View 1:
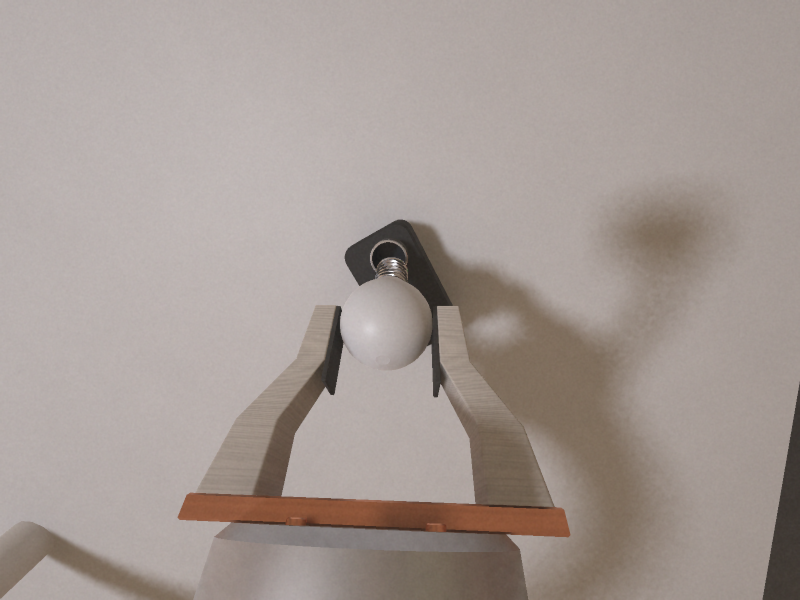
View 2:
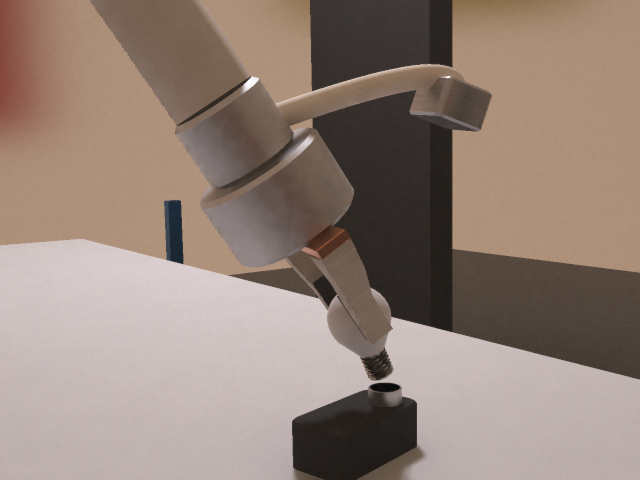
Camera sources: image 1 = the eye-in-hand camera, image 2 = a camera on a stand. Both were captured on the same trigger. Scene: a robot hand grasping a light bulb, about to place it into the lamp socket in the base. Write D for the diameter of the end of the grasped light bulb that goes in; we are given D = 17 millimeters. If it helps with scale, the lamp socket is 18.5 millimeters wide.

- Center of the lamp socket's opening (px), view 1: (388, 259)
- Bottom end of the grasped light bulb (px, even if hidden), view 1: (392, 270)
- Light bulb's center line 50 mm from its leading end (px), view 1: (384, 343)
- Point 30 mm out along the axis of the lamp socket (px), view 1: (380, 271)
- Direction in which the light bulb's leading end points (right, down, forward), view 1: [0.04, -0.65, 0.76]
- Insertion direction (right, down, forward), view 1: [0.08, -0.32, 0.94]
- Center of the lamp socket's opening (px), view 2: (384, 387)
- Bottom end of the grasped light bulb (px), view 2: (381, 373)
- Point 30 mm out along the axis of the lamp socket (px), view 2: (384, 339)
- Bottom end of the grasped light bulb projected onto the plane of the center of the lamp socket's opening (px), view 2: (381, 389)
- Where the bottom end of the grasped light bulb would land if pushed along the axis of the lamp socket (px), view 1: (394, 266)
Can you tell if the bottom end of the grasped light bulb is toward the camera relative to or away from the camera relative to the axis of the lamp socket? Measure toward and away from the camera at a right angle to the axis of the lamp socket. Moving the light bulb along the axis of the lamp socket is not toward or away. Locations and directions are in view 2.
Toward
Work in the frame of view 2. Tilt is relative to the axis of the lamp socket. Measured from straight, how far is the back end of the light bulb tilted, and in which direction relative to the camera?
11°, toward the camera
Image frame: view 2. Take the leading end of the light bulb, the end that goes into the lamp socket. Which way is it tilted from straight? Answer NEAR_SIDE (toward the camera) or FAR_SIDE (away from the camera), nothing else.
FAR_SIDE
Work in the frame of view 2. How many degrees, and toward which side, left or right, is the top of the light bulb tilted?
19 degrees, left
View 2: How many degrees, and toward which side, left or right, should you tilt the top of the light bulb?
19 degrees, right
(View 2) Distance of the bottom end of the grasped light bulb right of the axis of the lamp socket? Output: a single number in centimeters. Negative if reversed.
-0.2
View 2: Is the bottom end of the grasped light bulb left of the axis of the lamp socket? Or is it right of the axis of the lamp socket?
Left
